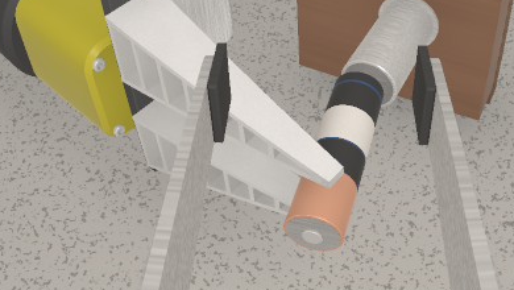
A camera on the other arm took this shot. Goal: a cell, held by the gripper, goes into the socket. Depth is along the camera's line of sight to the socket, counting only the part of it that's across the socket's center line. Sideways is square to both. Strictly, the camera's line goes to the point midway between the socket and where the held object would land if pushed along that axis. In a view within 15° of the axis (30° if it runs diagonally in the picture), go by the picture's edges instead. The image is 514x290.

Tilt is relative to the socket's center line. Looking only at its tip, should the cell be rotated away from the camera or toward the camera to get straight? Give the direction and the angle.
Toward the camera, 5.1°
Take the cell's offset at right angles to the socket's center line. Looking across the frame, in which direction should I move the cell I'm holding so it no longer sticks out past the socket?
To the right.
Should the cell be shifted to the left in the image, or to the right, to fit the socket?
It should be shifted to the right.
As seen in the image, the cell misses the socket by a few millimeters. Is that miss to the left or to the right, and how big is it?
To the left, 2 mm
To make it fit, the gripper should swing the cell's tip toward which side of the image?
Right
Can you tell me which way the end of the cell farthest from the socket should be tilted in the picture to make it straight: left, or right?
Left
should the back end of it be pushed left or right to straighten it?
left
